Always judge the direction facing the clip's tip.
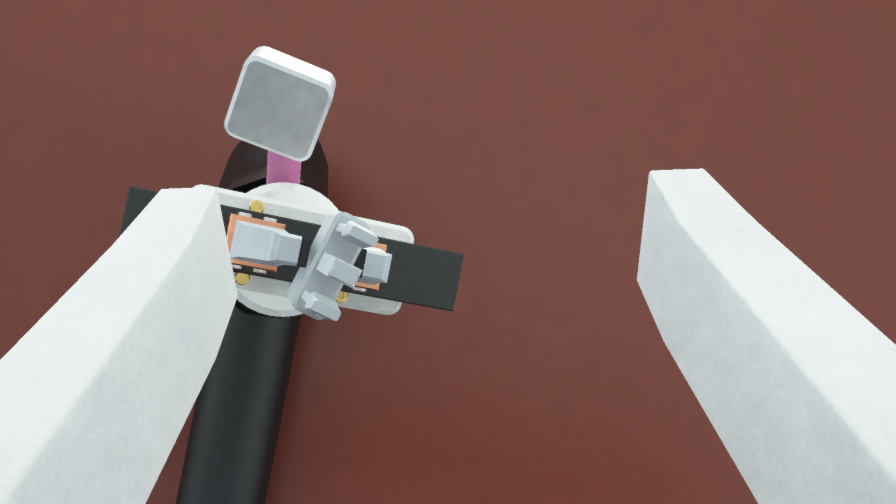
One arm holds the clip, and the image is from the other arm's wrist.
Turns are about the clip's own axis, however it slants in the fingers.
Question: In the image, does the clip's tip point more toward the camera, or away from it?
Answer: Toward
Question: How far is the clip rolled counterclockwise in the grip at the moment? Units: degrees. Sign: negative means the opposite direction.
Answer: -16
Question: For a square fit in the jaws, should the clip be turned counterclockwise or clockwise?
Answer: Counterclockwise
